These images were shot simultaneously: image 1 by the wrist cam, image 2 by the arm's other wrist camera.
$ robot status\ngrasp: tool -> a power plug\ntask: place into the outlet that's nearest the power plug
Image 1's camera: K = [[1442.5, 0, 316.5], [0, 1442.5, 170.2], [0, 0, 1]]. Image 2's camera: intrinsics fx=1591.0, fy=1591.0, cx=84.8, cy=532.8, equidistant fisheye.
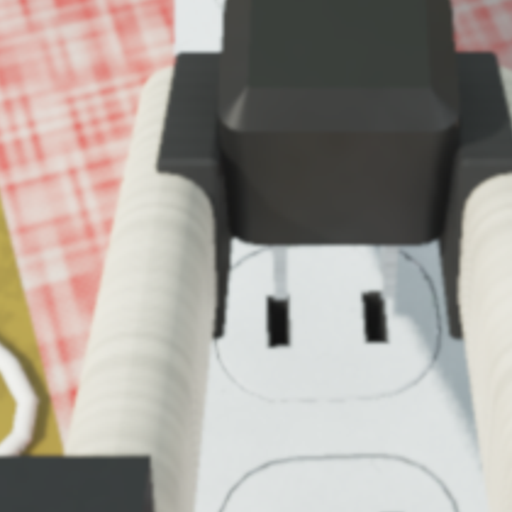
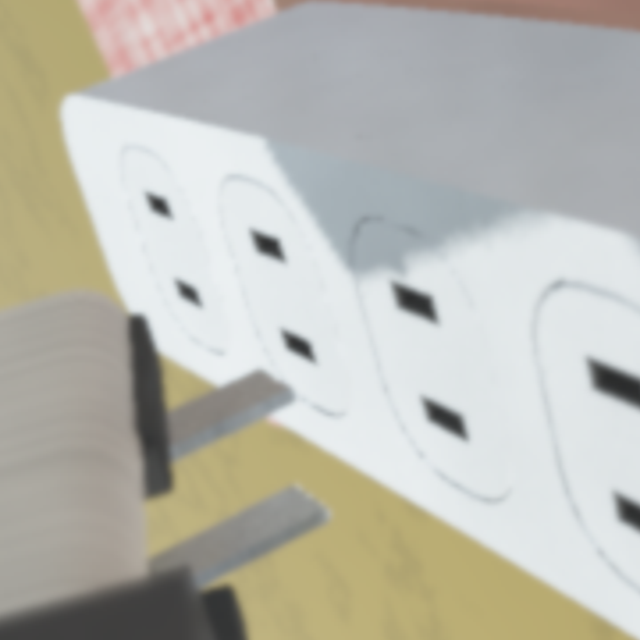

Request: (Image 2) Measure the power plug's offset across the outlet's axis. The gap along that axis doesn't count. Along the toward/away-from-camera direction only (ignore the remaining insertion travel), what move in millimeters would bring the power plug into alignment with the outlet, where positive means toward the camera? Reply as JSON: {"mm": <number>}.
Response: {"mm": -4.1}
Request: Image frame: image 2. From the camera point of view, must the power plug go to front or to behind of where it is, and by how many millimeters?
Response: To behind, 4.1 mm
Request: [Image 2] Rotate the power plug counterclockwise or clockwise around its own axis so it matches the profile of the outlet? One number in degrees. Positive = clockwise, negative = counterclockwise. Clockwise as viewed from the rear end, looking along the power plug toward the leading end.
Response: -3
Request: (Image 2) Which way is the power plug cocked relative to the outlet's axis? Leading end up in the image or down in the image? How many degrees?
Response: 0 degrees
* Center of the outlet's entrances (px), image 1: (326, 318)
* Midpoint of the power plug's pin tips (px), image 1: (334, 277)
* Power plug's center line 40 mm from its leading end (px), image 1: (338, 62)
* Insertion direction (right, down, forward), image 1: [0.00, 0.58, 0.81]
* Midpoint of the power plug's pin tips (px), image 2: (298, 443)
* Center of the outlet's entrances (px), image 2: (429, 361)
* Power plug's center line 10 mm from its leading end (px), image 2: (203, 490)
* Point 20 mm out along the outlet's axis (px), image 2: (254, 447)
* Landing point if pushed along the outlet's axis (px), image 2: (452, 366)
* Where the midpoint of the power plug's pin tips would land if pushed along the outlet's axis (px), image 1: (332, 347)
